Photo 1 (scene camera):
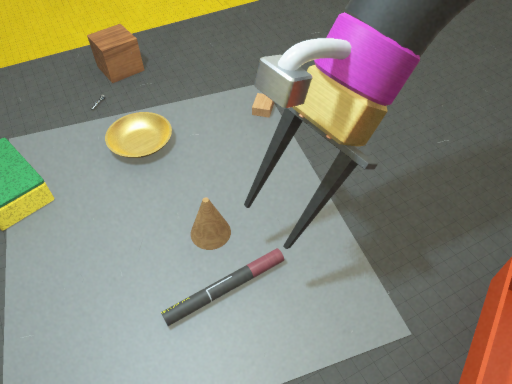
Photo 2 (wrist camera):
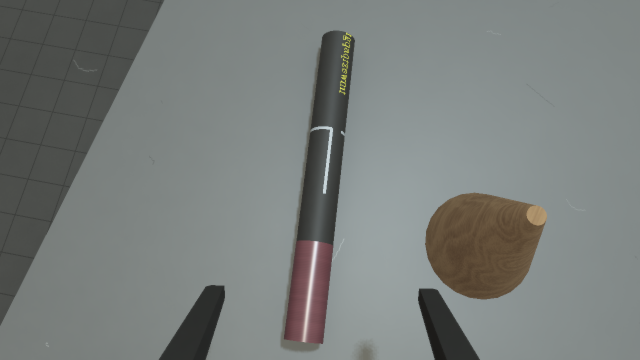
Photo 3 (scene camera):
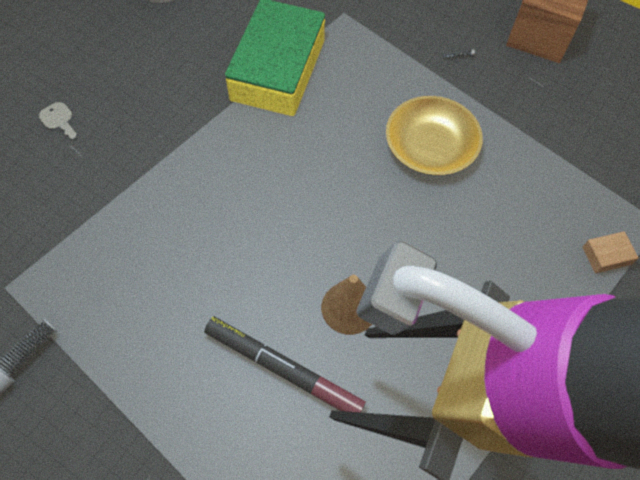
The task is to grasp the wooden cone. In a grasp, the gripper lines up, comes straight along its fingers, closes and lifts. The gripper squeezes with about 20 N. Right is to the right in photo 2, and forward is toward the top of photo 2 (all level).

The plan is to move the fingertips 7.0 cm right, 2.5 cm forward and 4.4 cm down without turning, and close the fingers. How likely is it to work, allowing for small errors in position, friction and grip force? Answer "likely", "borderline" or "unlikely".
likely

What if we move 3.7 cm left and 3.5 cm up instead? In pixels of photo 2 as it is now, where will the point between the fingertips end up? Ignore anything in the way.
[162, 282]

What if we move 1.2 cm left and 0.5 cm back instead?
[282, 308]
